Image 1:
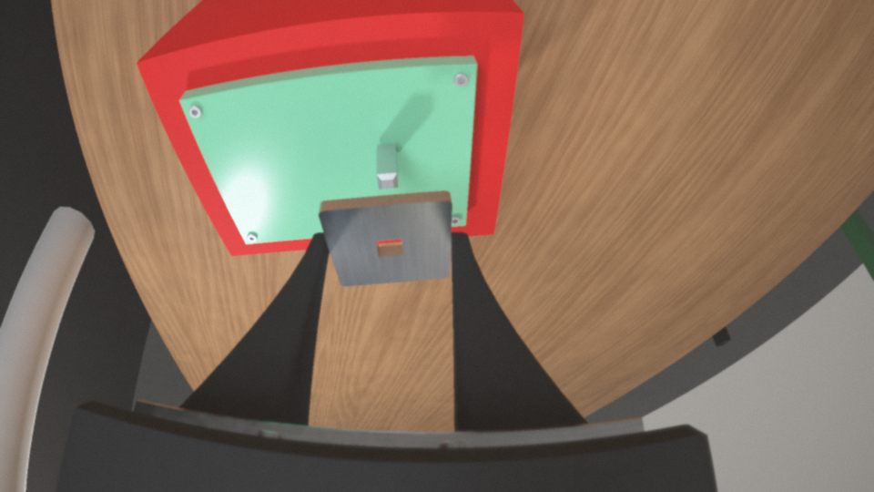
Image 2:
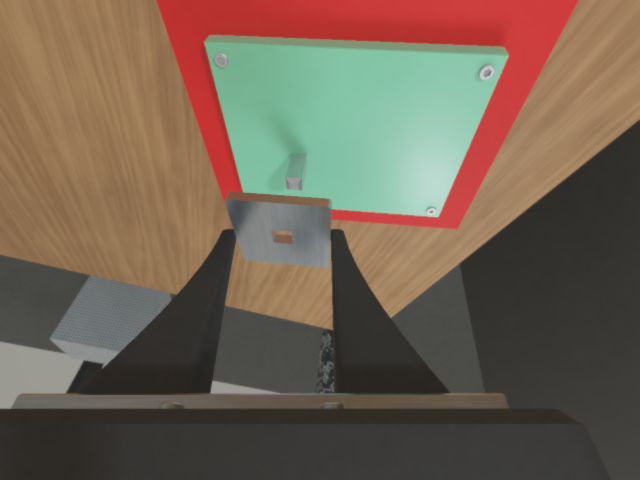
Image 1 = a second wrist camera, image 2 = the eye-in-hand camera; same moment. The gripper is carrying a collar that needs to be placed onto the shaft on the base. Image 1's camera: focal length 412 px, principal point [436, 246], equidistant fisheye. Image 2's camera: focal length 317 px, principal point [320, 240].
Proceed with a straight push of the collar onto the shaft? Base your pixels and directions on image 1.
Yes. It's lined up and straight, so guide it straight on.

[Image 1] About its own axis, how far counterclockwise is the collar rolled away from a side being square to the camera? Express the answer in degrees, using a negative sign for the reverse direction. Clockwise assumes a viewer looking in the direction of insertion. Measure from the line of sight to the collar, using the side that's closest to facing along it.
4
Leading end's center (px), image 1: [389, 237]
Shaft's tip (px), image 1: [387, 184]
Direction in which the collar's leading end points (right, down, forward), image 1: [-0.10, -0.77, 0.62]
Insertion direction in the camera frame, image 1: [-0.10, -0.77, 0.62]
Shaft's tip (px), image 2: [293, 186]
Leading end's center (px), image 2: [284, 228]
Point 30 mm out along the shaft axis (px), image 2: [281, 240]
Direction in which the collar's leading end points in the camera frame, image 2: [0.10, -0.78, 0.61]
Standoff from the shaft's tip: 24.4 mm
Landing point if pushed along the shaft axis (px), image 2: [293, 186]
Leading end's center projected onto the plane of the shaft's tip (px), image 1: [387, 184]
